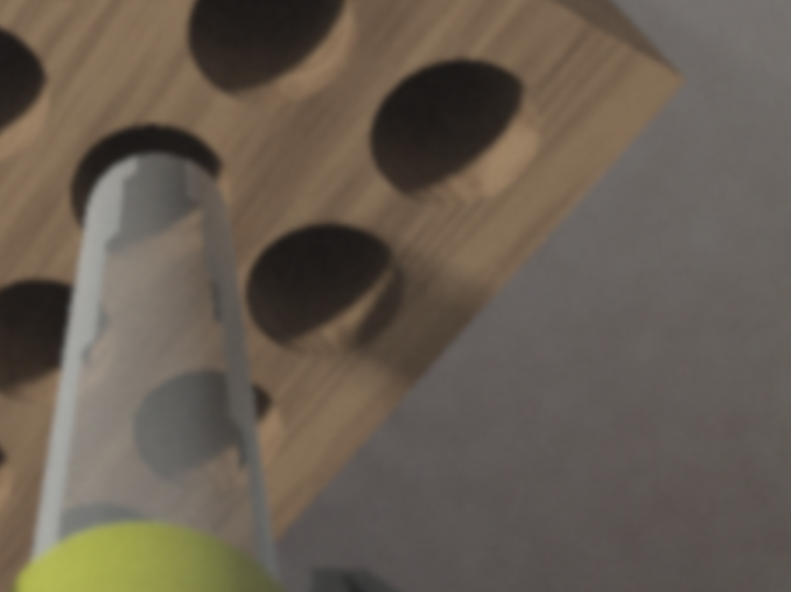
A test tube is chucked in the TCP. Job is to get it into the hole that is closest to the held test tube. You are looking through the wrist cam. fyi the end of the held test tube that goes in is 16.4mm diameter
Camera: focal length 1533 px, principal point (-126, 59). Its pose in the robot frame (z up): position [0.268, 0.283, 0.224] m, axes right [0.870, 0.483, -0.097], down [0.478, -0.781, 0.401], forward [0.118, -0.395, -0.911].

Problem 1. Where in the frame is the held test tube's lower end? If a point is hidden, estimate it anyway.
(157, 219)
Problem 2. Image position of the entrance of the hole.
(149, 194)
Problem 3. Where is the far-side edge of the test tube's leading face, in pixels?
(165, 278)
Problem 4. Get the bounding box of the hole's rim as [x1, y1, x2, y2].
[70, 123, 229, 262]
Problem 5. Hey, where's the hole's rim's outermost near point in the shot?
(139, 123)
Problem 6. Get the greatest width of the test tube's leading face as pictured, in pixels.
128 px
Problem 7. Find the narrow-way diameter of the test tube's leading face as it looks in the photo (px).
119 px
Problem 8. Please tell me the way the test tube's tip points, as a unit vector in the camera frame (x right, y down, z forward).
[0.18, -0.21, 0.96]
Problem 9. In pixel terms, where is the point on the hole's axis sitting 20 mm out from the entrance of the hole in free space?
(161, 277)
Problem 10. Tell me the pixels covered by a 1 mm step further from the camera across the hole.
6.9
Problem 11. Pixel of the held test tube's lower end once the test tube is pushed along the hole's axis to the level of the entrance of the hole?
(149, 164)
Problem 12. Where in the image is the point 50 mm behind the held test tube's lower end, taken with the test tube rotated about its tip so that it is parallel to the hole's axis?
(198, 501)
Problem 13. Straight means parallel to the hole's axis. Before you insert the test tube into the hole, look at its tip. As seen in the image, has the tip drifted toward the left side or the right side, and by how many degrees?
The right side, 3 degrees
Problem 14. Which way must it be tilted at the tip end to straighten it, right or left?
left
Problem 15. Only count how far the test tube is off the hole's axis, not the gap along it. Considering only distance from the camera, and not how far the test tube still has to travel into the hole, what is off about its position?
It is too close to the camera
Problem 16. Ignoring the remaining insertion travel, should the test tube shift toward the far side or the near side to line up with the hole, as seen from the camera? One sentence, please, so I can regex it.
It should shift toward the far side.
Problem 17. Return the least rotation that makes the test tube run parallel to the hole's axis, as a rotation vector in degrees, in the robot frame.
[8, 10, 0]
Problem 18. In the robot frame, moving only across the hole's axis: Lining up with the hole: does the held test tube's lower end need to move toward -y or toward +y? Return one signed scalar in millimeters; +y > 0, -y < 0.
-3.6
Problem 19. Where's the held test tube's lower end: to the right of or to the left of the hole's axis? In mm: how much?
right, 0.6 mm
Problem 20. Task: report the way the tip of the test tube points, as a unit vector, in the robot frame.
[0.17, -0.13, -0.98]
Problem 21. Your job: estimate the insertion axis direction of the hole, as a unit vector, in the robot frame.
[0.00, 0.00, -1.00]
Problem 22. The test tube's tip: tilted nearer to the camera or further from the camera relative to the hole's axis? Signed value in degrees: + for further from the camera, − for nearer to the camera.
12
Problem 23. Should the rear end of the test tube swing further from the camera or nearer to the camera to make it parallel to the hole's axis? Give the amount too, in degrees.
further, 12°
